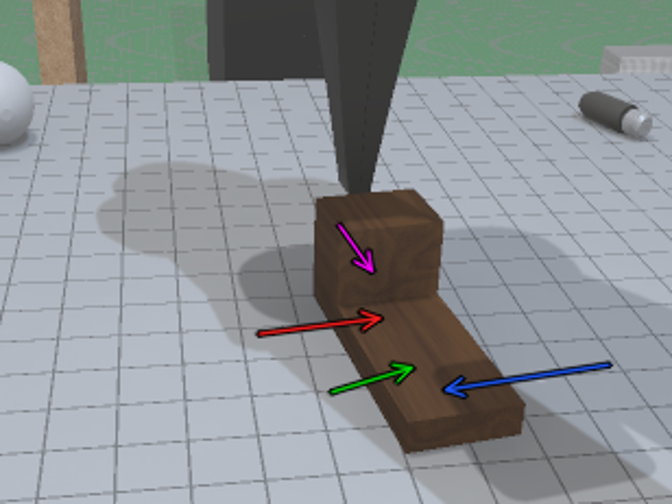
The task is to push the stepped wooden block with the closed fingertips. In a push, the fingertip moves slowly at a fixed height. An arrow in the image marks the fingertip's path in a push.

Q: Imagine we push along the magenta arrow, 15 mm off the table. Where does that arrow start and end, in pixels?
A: From (339, 225) to (371, 270)

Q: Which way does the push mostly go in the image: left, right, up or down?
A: down

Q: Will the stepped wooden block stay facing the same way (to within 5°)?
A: Yes
